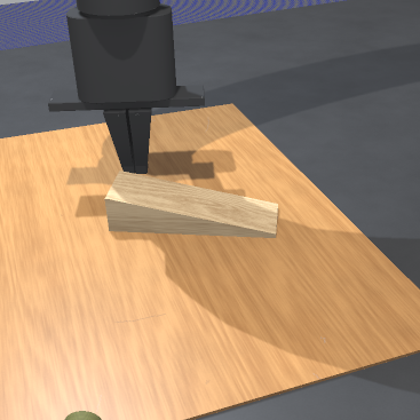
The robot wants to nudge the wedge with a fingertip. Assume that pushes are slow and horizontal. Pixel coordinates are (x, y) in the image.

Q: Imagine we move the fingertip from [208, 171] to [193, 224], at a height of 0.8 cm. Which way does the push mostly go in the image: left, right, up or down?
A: down

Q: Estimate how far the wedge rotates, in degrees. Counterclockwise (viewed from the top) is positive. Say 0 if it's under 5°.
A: -48
